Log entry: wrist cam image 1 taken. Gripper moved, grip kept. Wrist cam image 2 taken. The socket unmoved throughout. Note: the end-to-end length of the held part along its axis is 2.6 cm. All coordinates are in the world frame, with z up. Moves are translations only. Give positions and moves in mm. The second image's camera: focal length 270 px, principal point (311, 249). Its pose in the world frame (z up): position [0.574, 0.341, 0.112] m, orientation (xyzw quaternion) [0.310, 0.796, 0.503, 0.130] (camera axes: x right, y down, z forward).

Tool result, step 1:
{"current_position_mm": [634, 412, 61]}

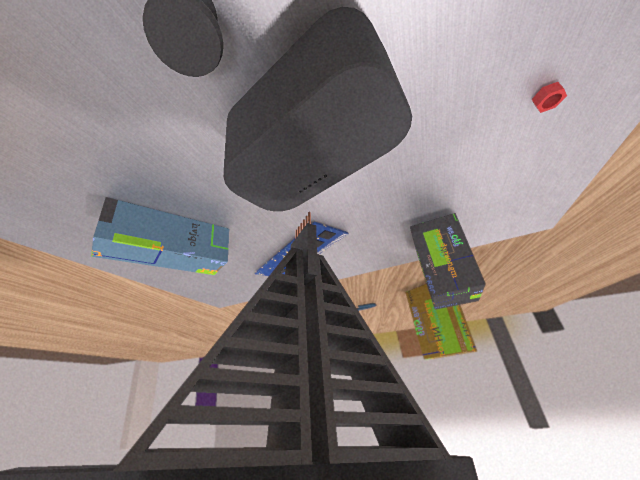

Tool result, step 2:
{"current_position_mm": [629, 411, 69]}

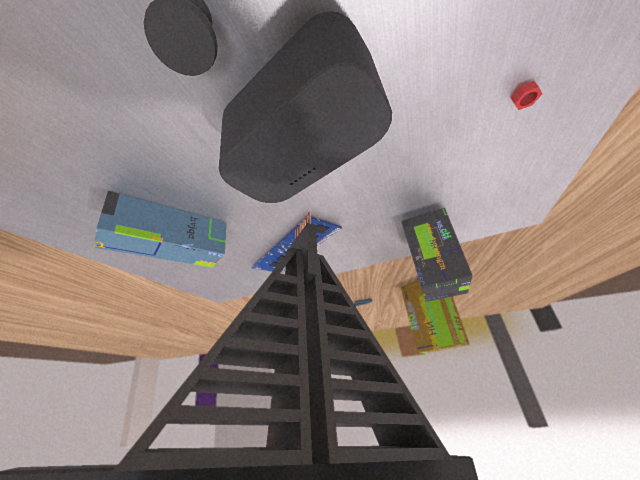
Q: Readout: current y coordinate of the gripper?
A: 411 mm
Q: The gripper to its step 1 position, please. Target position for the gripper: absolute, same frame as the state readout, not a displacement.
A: [634, 412, 61]
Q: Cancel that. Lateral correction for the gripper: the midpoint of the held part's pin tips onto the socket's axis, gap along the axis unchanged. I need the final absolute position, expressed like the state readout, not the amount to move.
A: [627, 411, 69]
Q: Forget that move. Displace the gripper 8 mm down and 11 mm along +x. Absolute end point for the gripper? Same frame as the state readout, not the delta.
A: [640, 411, 61]
